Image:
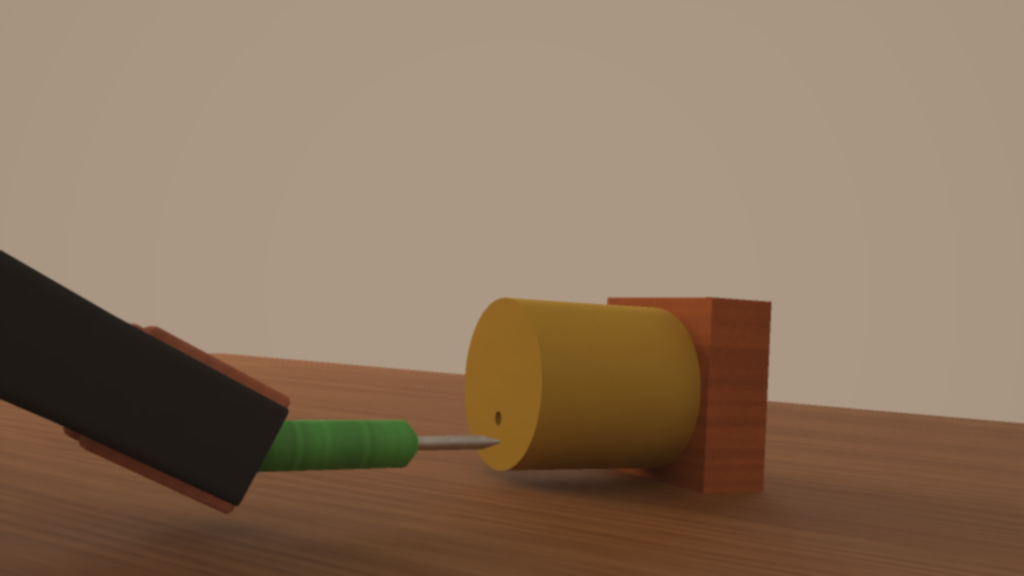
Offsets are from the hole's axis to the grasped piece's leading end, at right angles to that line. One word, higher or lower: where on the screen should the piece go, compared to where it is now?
higher
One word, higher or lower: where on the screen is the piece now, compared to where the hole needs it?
lower
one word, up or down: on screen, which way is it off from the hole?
down
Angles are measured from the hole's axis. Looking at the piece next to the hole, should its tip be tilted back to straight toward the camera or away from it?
Its tip should be tilted back toward the camera.
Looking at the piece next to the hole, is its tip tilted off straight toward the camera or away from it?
Its tip is tilted off away from the camera.
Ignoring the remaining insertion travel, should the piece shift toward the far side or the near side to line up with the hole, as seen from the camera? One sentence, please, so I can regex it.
It should shift toward the far side.
